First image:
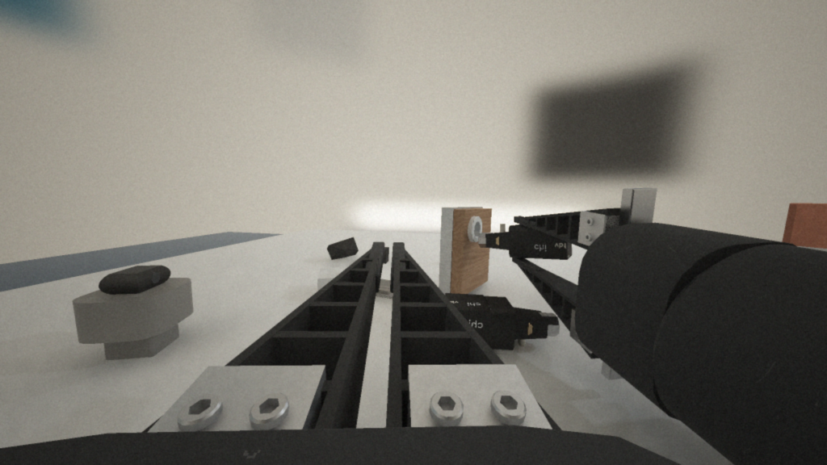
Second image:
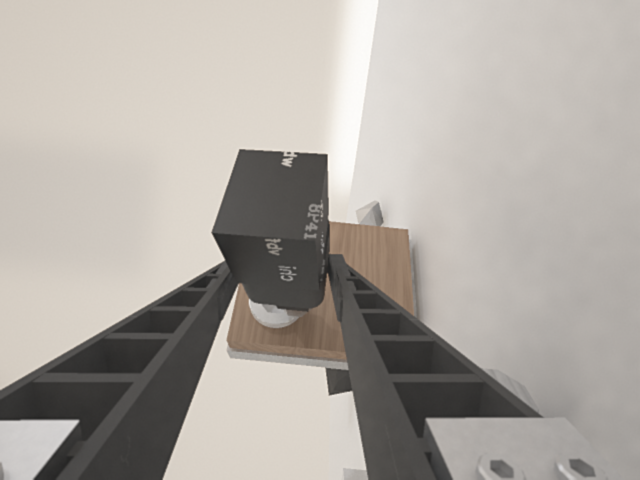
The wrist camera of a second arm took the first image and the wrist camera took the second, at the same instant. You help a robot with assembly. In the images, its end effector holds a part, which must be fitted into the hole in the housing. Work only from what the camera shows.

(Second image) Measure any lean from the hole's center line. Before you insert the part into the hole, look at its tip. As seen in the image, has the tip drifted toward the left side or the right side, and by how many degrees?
The right side, 5.6 degrees

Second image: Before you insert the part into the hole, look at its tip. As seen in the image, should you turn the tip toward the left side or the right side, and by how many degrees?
The left side, 5.6 degrees

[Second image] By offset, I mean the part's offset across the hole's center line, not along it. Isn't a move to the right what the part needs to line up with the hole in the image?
No

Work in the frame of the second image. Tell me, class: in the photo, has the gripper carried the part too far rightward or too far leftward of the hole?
It has carried it too far rightward.

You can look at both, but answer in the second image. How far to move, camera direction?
5 mm away from the camera.

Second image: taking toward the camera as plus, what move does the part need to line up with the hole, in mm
-5 mm
